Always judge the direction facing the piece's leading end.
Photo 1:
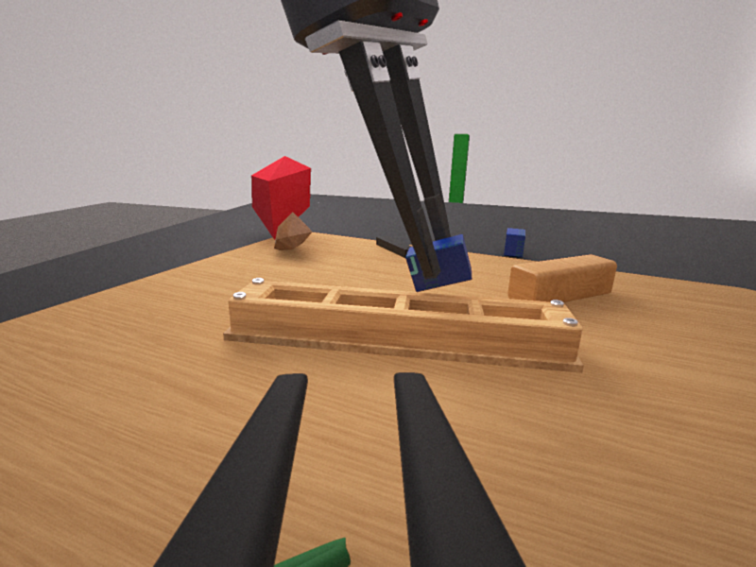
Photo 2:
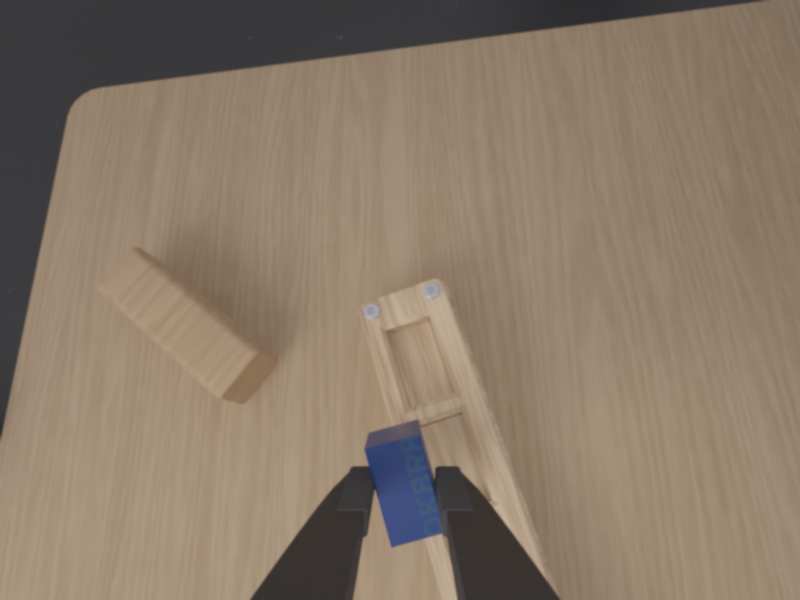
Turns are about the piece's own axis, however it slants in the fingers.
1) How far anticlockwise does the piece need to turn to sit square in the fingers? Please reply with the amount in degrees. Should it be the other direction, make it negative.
15
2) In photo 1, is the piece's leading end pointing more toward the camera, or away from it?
away
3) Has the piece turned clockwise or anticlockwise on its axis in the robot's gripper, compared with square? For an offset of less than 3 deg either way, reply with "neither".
clockwise
